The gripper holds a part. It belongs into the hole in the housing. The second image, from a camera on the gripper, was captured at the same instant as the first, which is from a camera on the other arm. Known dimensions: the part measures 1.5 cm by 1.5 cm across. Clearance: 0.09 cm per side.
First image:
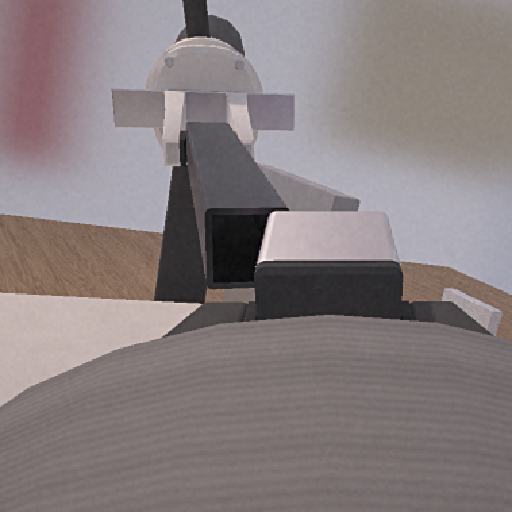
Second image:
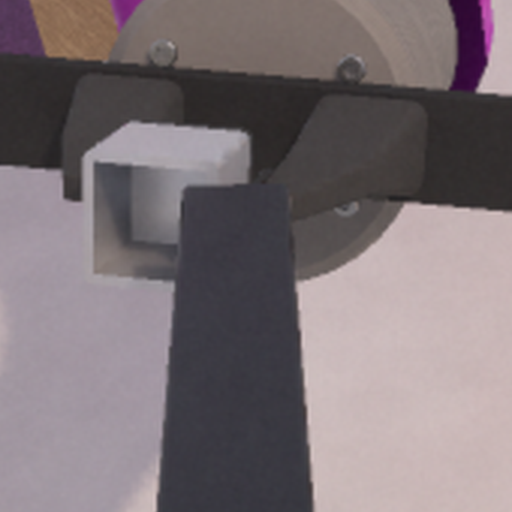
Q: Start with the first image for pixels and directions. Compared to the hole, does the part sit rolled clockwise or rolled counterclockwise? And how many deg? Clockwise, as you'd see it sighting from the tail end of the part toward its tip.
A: Counterclockwise, 3.1°
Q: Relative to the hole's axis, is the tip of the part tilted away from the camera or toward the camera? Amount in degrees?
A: Toward, 6.0°
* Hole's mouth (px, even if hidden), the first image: [328, 266]
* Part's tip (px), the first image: [248, 248]
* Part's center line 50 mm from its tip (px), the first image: [225, 189]
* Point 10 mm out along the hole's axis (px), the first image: [328, 245]
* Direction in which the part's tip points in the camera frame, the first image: [0.25, 0.36, -0.90]
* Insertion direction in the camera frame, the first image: [0.03, 0.43, -0.90]
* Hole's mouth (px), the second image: [149, 223]
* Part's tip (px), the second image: [237, 235]
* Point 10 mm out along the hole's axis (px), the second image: [130, 240]
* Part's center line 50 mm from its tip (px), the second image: [237, 373]
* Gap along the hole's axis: 6 mm
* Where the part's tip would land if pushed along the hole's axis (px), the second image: [246, 225]
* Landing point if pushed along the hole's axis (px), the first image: [244, 261]
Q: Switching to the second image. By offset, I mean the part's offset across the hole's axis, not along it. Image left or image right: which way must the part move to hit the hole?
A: Image left
